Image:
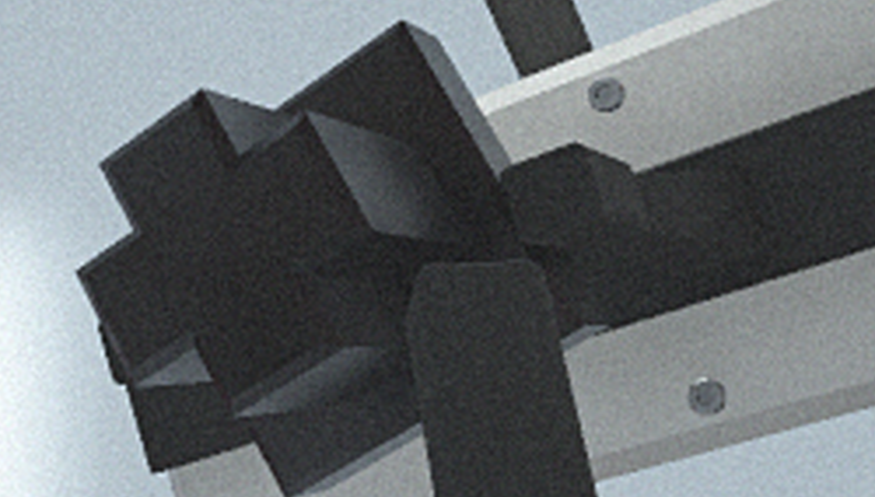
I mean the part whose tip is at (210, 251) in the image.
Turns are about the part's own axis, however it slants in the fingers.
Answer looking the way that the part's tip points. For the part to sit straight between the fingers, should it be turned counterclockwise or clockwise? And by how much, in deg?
counterclockwise, 12.8 degrees

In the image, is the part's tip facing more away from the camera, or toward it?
toward
